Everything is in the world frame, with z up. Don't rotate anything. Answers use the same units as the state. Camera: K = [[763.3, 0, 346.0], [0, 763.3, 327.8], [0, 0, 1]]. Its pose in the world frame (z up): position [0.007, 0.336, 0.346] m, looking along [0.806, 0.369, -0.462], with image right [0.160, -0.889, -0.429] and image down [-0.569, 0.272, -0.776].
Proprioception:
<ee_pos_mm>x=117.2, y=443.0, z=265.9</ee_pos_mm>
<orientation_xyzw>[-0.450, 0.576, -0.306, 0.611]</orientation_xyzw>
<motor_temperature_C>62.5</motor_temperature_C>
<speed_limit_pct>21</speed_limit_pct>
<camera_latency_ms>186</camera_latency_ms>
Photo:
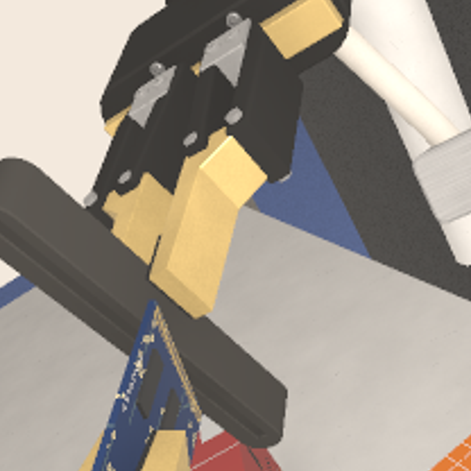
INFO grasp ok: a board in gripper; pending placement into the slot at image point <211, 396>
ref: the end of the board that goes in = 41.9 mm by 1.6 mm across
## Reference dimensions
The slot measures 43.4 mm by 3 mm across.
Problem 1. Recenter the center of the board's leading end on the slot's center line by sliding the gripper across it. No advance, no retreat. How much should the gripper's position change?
x=4.9, y=3.6, z=-17.9
